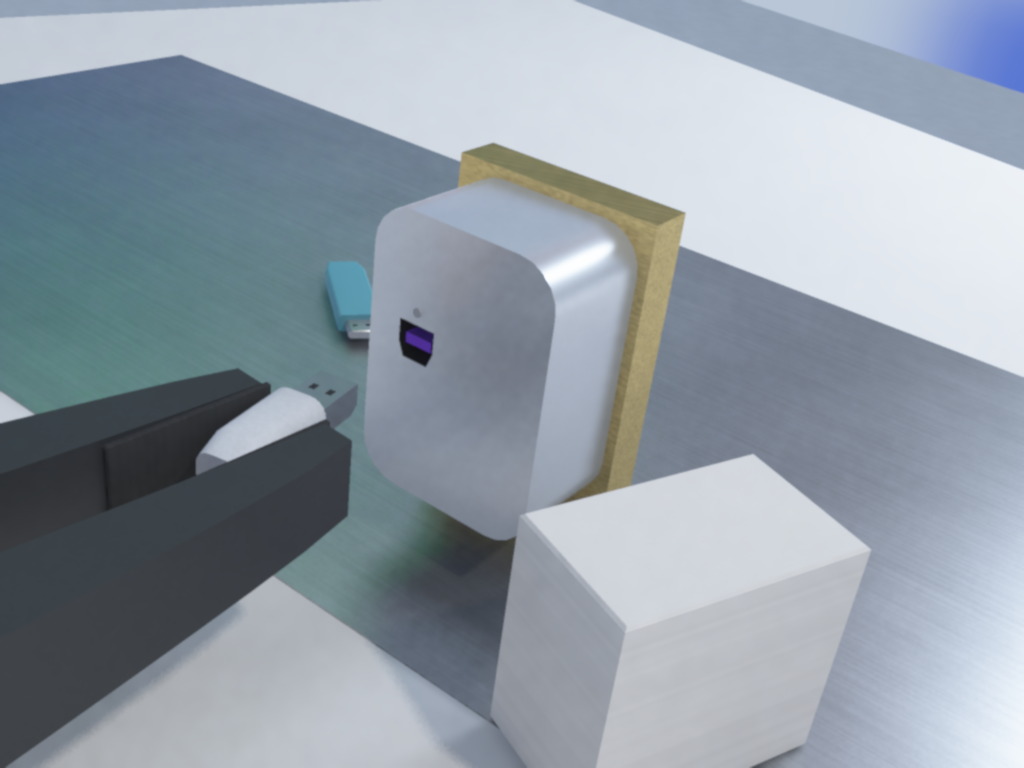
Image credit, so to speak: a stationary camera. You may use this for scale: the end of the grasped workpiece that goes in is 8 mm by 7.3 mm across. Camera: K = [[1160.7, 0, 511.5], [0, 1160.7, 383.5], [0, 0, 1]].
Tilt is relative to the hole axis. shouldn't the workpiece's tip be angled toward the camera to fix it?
yes

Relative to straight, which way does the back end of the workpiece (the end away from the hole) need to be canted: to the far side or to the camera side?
Far side

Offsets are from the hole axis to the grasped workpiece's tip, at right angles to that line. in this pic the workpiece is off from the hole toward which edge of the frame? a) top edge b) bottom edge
b

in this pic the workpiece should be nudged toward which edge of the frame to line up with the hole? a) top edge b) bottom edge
a

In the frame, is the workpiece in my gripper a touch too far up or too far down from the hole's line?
down

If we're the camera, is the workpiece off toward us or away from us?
away from us

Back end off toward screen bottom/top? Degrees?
Toward screen bottom, 7°
